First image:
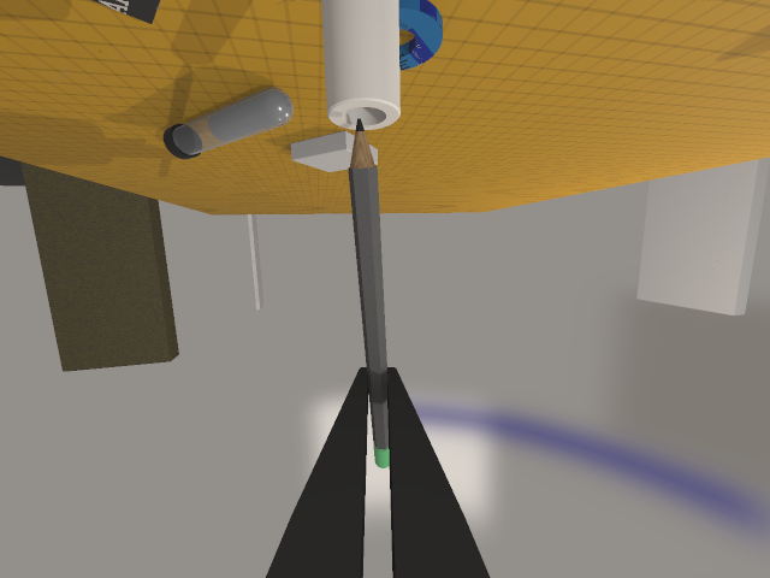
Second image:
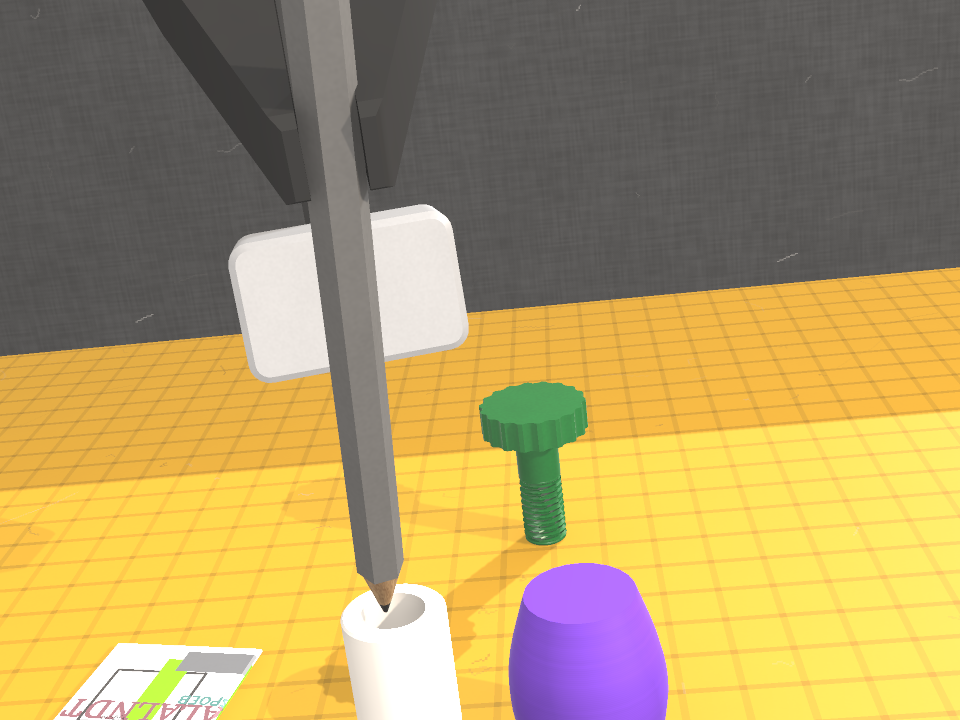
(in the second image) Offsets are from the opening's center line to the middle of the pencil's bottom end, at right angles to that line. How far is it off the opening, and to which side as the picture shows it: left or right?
1.2 mm to the left
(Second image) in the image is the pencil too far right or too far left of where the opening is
too far left
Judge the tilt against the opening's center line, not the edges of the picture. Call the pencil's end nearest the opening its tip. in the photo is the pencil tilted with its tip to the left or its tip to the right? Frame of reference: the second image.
left
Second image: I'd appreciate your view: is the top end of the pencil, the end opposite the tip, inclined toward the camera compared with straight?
Yes
